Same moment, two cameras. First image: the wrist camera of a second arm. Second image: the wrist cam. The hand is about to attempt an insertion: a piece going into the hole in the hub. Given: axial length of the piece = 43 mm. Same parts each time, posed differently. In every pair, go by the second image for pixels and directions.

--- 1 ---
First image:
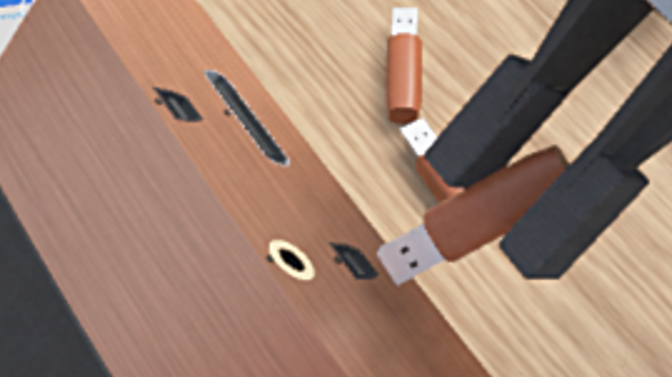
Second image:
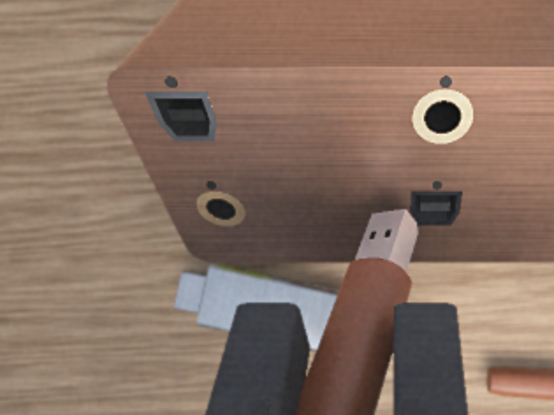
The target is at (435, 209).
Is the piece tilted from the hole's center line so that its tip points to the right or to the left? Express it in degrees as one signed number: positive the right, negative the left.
16
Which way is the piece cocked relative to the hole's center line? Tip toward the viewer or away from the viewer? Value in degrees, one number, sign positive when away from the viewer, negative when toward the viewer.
-11
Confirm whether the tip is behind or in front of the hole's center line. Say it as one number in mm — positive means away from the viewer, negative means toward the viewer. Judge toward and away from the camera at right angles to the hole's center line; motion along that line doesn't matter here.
-4.0
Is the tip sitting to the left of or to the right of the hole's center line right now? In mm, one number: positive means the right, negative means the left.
-7.8
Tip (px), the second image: (398, 221)
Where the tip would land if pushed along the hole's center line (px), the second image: (398, 196)

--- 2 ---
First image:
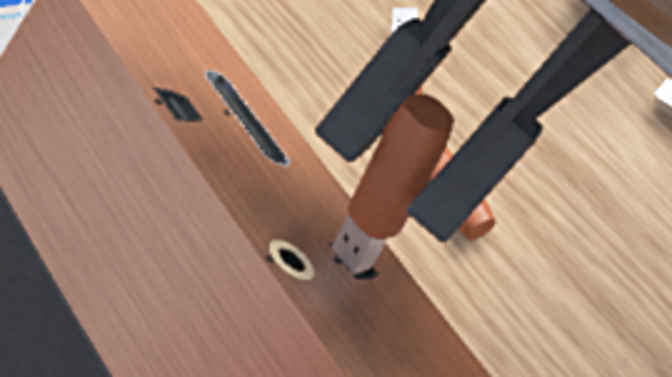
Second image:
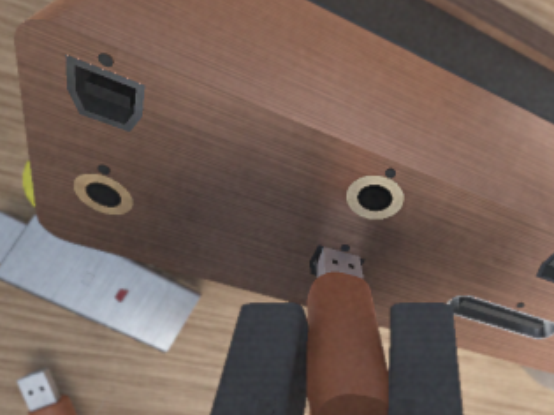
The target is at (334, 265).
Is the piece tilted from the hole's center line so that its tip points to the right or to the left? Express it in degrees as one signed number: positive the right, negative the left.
-6
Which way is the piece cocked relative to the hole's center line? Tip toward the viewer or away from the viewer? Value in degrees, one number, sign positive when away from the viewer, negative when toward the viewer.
21
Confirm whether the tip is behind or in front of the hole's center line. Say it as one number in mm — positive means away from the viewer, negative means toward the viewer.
-2.1
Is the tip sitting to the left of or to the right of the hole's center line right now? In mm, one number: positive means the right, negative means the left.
0.4
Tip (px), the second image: (336, 265)
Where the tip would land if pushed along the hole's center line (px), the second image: (336, 260)

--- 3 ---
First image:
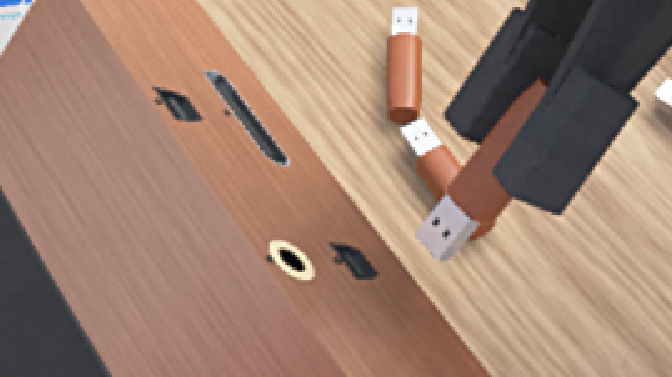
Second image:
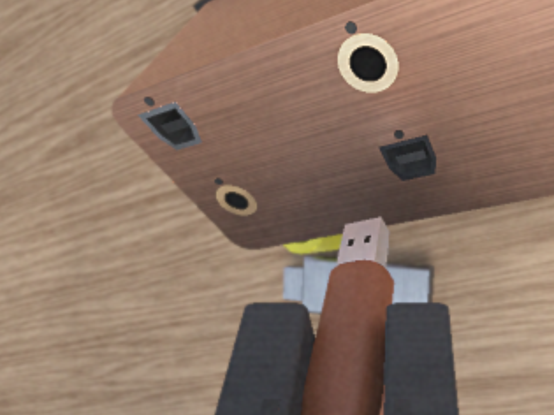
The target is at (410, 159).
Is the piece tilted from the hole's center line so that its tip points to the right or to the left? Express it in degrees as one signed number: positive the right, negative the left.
-2
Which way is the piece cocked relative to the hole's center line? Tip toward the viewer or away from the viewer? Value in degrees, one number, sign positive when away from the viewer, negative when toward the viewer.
1
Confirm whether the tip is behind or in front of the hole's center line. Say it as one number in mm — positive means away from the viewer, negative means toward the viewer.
9.1
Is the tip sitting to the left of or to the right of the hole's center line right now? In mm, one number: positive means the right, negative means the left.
-5.6
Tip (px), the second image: (370, 231)
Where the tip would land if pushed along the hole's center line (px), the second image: (379, 186)

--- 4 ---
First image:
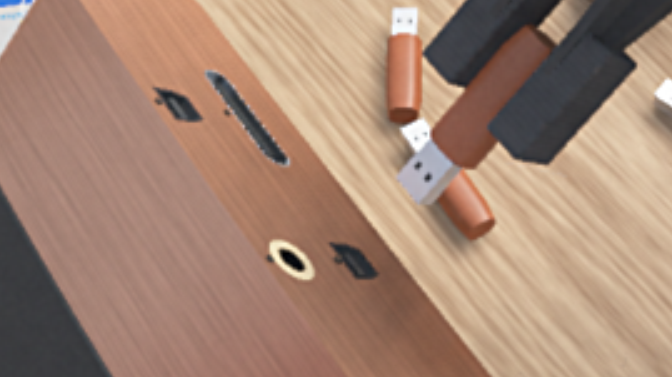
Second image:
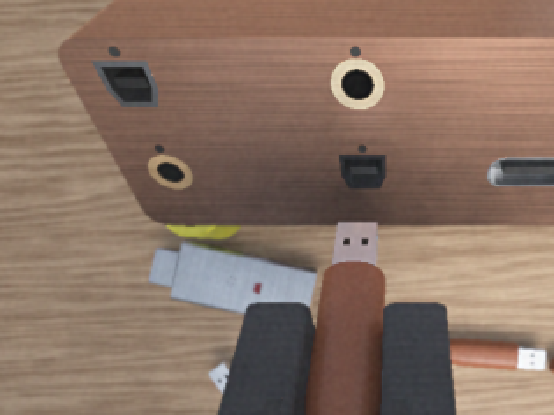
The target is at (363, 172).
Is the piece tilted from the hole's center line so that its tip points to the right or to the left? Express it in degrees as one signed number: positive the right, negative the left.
0
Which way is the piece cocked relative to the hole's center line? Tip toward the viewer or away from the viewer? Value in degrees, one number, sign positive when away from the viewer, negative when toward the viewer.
0
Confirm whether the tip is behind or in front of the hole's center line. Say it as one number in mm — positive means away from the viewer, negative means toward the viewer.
0.0
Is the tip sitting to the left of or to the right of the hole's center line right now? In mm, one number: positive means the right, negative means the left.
0.0
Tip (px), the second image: (358, 234)
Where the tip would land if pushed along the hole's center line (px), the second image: (363, 172)
